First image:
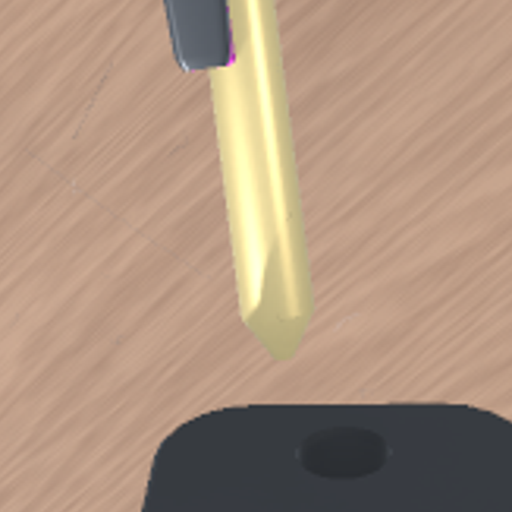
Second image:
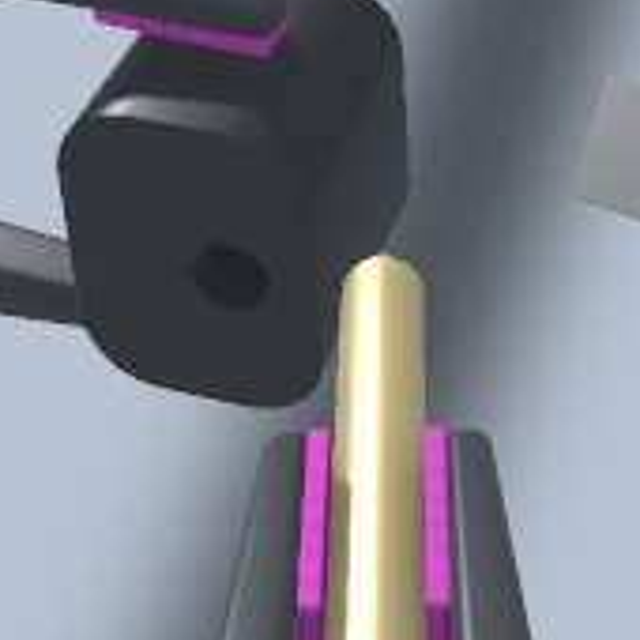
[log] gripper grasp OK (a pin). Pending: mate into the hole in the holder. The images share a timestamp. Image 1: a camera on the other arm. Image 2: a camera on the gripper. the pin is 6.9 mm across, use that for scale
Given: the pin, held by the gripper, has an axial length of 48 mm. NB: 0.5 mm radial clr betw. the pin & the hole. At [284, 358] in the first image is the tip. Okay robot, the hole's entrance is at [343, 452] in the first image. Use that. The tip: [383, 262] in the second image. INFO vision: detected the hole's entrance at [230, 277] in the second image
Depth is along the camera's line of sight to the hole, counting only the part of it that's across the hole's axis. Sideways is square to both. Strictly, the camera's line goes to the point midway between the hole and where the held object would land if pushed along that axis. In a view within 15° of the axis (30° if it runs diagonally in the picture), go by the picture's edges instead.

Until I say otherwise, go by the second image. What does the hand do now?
Swing the pin's rear end 14° left and 15° farther from the camera, pivoting on its tip. Shift the pin 11.1 mm left and 11.4 mm farther from the camera. Then guide it straight in.
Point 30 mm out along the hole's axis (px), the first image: [337, 120]
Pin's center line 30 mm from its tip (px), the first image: [241, 34]
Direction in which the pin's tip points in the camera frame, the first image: [0.13, 0.99, -0.01]
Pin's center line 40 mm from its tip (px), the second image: [376, 612]
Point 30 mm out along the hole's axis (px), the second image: [79, 540]
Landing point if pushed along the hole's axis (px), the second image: [384, 259]
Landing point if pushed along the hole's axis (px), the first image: [284, 362]
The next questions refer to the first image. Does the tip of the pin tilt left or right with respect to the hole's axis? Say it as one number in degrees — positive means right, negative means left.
6
